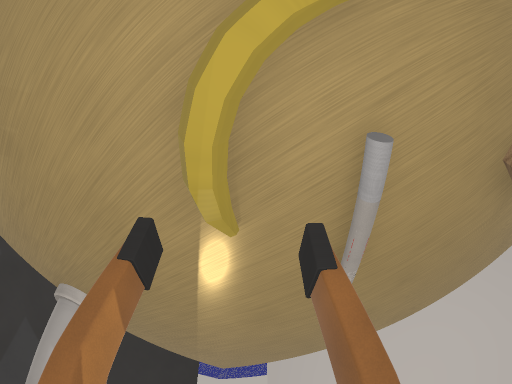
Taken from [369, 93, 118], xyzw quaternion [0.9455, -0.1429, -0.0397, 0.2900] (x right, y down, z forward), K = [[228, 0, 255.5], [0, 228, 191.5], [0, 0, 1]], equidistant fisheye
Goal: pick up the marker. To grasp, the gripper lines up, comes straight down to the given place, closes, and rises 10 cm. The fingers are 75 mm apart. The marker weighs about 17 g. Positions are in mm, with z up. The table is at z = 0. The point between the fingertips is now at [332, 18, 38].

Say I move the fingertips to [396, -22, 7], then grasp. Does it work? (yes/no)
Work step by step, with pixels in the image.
Open fingertips: [287, 225] and [384, 224]
Their height above the table: 7 mm
Way in: clear.
The fingers overlap it by 9 mm from their tips.
Width at the pads: 15 mm
Once gripped, the pads press on it head-on.
Weight: about 17 g
Center of mass: [360, 228], 3 mm horizontally from the middle of where it's gripped
The pads can hold that.
Answer: yes

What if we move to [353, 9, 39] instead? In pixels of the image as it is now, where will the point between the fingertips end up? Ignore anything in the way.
[273, 244]

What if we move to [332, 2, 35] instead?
[239, 254]

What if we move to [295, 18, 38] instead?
[168, 250]
